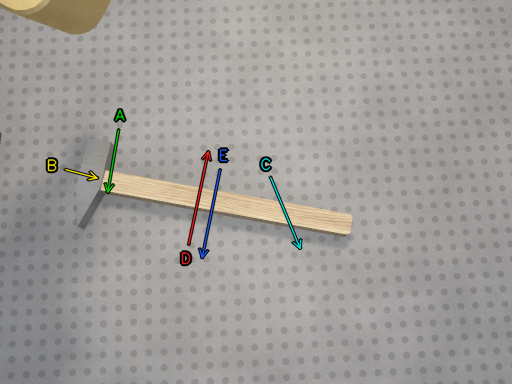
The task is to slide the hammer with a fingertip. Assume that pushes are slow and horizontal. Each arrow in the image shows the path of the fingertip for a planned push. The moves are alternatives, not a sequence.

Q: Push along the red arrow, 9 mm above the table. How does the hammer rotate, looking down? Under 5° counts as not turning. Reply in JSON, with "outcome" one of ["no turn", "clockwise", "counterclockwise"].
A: {"outcome": "counterclockwise"}

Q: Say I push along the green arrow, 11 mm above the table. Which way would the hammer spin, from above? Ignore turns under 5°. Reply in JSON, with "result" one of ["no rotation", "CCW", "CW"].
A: {"result": "CCW"}
